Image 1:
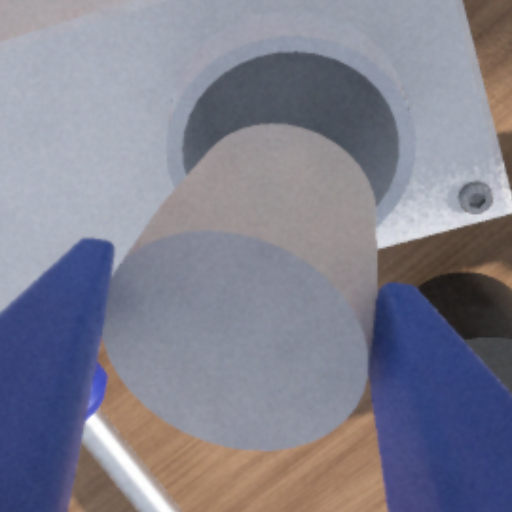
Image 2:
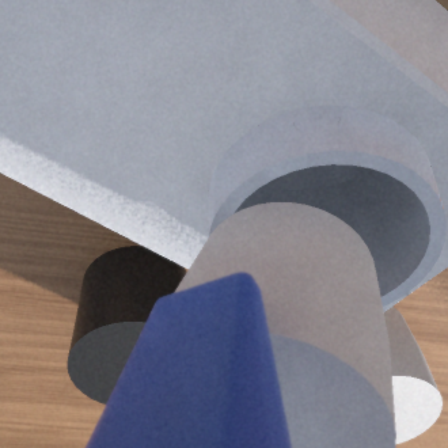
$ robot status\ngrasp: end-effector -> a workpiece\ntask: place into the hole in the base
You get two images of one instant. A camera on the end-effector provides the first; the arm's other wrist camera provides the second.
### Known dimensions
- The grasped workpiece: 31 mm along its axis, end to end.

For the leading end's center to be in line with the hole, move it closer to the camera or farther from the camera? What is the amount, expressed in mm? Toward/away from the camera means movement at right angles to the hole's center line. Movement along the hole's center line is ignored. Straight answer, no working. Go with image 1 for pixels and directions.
6.3 mm closer

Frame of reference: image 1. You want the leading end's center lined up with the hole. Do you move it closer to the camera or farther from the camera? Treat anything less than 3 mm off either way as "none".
closer

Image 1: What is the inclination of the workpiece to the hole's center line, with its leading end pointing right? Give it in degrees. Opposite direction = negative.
14

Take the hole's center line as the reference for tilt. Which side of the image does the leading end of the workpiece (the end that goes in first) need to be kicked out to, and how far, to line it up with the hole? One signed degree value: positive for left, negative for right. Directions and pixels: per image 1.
14°

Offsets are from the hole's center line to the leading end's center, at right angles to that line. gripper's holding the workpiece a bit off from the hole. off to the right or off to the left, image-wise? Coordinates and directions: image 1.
to the left

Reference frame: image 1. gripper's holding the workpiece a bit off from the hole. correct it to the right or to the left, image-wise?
to the right

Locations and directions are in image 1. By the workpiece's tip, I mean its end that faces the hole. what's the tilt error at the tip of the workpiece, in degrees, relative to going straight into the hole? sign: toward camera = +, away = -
+2°

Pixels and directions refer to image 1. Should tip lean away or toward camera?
away
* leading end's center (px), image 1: (283, 205)
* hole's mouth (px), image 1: (290, 152)
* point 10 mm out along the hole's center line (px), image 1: (293, 186)
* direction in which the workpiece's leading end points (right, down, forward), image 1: [0.26, -0.46, 0.85]
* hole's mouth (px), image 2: (325, 245)
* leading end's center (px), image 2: (286, 277)
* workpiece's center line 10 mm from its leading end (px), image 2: (278, 320)
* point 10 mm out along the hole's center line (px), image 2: (332, 295)
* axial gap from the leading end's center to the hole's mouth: 3.8 mm
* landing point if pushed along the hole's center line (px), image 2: (285, 259)
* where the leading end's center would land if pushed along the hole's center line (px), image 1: (282, 192)

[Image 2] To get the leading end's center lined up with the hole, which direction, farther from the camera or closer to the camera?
closer

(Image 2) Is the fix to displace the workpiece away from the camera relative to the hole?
No
